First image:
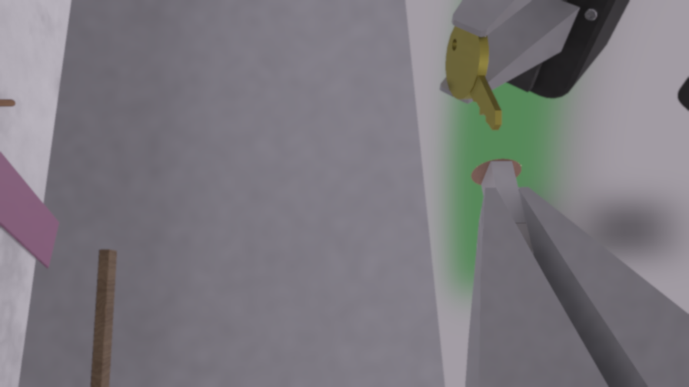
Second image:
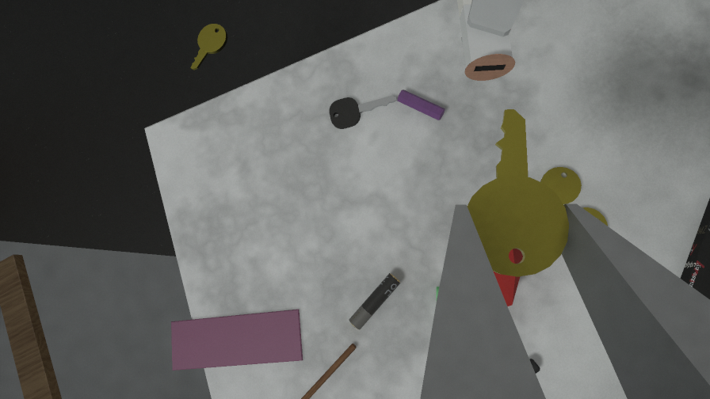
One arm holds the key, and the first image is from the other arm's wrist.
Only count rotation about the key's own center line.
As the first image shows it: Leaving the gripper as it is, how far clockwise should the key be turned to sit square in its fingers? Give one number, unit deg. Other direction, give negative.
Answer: -9
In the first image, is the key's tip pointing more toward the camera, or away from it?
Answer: toward
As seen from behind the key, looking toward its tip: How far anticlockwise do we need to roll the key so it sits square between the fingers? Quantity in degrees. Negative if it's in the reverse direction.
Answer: -9
